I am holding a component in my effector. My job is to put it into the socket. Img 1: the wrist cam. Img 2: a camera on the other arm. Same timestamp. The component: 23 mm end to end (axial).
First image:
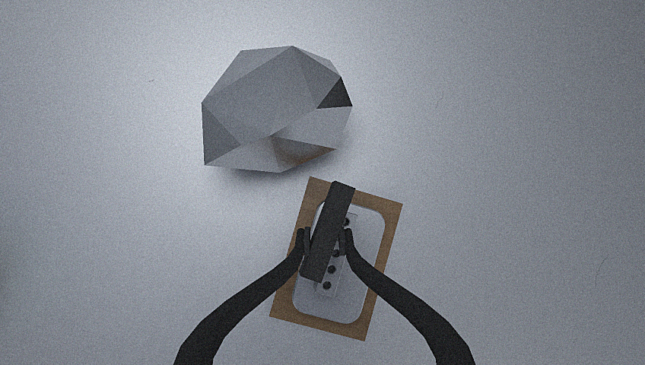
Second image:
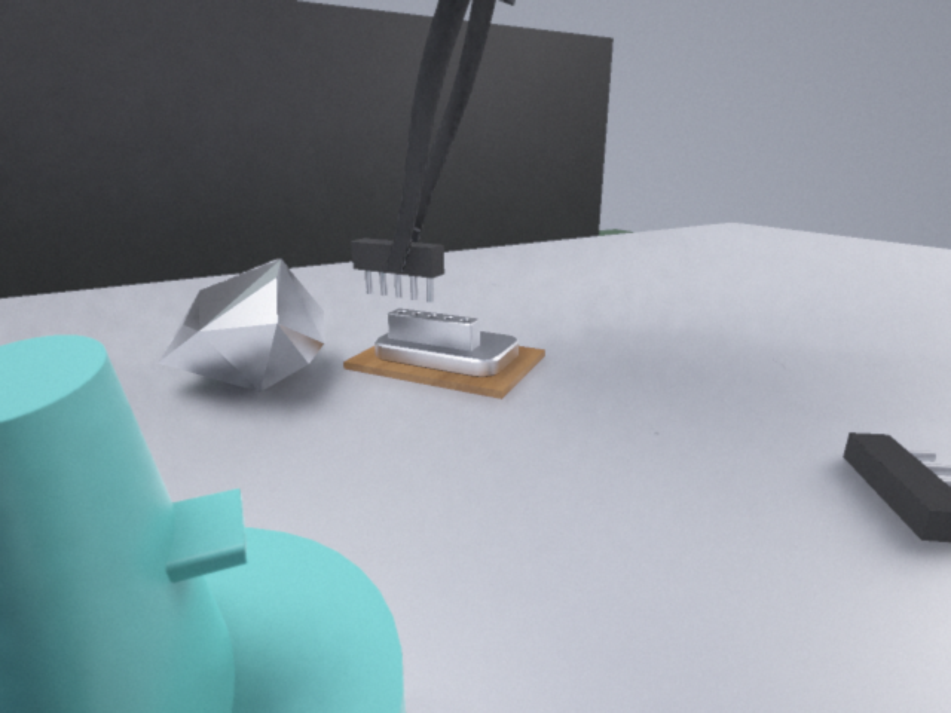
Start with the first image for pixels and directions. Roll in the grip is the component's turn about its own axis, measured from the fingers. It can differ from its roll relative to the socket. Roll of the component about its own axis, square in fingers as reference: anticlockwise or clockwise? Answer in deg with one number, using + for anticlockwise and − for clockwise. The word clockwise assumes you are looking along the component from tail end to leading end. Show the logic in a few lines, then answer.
Across its leading end, its midline runs from [309, 264] to [335, 193]
Square in the fingers, that would run from [322, 266] to [322, 190]
So it's rolled about 20° clockwise
=> -20

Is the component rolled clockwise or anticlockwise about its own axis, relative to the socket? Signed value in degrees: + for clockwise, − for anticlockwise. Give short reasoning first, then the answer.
Across its leading end, its midline runs from [309, 264] to [335, 193]
Matched to the socket, that would run from [311, 265] to [333, 192]
So it's rolled about 4° clockwise
=> 4

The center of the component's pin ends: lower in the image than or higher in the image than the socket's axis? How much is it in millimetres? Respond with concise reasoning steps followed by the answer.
Leading end at [322, 228], socket at [336, 253]
Gap along the axis ≈ 10.0 mm
Pushed straight in, it lands at [320, 227]
Its miss has a component of 26.3 px toward the top of the picture
Scale that way ≈ 2.06 px/mm
Offset = 26.3 / 2.06 = 12.8 mm
=> Higher, 12.8 mm
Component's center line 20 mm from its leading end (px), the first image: [327, 231]
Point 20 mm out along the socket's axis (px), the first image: [342, 259]
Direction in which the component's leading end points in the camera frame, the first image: [-0.11, 0.03, 0.99]
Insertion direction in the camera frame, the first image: [-0.10, 0.02, 0.99]
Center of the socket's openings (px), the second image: [432, 315]
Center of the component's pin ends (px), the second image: [399, 297]
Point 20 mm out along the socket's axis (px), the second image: [431, 271]
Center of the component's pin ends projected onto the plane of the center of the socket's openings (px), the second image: [400, 319]
